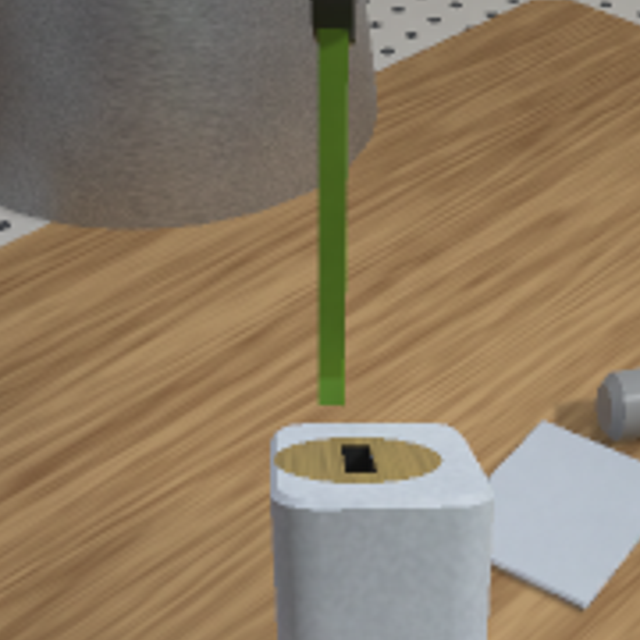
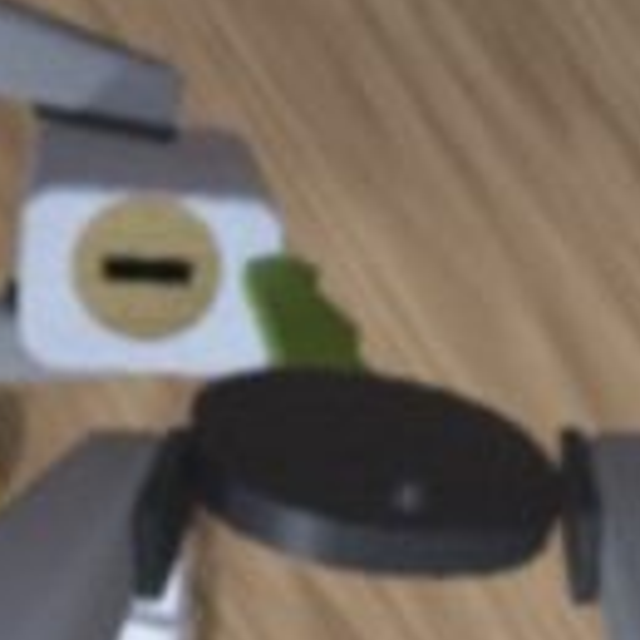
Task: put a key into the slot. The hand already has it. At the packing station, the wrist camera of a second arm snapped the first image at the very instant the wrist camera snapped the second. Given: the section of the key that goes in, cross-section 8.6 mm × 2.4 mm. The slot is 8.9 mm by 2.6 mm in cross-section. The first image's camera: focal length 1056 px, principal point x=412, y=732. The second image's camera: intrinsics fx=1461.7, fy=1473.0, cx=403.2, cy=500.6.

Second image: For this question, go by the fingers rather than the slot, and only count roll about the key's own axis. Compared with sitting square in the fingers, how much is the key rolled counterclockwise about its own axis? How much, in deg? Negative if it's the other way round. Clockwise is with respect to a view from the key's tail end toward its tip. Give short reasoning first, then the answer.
Across its tip, its midline runs from x=269, y=265 to x=295, y=268
Square in the fingers, that would run from x=269, y=267 to x=295, y=265
So it's rolled about 12° clockwise
=> -12
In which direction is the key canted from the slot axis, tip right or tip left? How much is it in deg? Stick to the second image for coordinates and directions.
left, 2°
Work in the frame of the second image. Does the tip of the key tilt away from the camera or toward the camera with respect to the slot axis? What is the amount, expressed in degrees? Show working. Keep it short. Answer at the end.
Tip at x=282, y=266
50 mm back along its center line: x=394, y=510
If it were straight, that would be at x=370, y=489
The difference has a component of 26.8 px away from the camera
At about 13.15 px/mm, that's 26.8 / 13.15 = 2.0 mm
Its tail end leans asin(2.0 / 50) = 2° that way, so its tip points toward the camera
=> toward, 2°
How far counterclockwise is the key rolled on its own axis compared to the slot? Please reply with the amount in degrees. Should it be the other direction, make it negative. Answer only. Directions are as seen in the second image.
-4
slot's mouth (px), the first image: x=358, y=459
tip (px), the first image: x=331, y=403
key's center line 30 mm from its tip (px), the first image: x=334, y=32
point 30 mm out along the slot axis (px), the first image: x=354, y=48
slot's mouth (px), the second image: x=147, y=270
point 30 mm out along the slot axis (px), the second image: x=161, y=384
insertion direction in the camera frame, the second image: [-0.19, -0.44, 0.88]
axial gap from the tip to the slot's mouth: 1.9 mm
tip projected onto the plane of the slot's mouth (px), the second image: x=280, y=261
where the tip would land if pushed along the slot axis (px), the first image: x=332, y=423
